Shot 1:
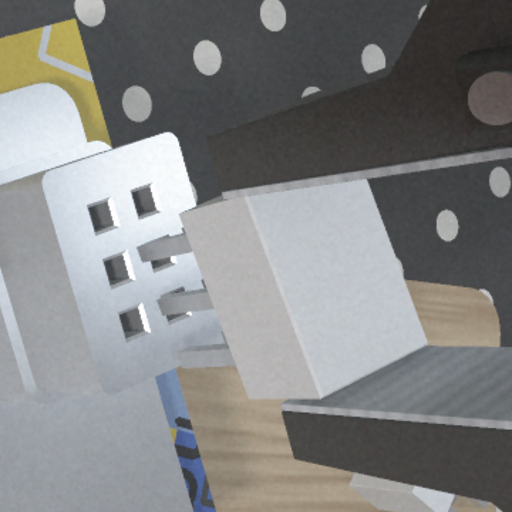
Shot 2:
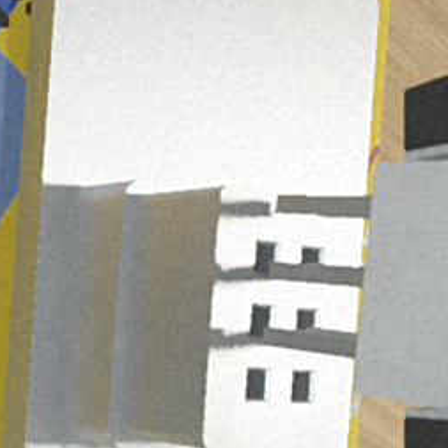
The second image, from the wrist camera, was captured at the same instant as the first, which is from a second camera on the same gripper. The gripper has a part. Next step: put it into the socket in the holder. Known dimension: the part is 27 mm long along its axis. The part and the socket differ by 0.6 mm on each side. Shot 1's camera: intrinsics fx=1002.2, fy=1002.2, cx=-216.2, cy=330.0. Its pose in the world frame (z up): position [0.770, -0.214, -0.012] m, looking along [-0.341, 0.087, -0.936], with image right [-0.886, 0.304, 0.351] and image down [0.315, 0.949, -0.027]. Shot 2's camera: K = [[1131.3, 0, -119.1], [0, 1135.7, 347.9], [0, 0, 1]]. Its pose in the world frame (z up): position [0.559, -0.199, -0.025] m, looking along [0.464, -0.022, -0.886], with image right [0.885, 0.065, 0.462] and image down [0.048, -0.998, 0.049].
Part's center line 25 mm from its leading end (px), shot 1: (324, 273)
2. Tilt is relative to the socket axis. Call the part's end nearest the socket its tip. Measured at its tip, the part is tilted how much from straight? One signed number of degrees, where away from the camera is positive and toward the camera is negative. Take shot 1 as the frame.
+5°
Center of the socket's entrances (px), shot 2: (285, 323)
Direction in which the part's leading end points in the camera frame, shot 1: [-0.26, 0.06, 0.96]
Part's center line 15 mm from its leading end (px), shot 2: (408, 280)
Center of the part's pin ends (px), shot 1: (188, 294)
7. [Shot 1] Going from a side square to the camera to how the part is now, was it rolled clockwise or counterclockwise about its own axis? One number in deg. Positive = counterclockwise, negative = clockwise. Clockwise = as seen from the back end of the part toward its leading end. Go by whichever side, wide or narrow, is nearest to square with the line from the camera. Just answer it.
13
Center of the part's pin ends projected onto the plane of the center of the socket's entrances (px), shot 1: (168, 296)
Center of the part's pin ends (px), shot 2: (297, 271)
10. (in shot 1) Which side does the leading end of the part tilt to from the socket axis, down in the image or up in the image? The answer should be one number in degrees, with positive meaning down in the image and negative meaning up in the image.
3
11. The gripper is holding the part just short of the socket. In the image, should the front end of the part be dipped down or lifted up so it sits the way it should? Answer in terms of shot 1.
up
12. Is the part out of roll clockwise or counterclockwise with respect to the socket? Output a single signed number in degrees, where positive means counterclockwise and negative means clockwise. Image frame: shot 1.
3
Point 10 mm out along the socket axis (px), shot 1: (190, 254)
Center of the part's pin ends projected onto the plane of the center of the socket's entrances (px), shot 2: (271, 272)
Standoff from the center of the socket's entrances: 4.1 mm
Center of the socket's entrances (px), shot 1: (140, 261)
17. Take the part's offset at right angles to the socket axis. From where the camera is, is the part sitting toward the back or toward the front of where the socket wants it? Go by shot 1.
back
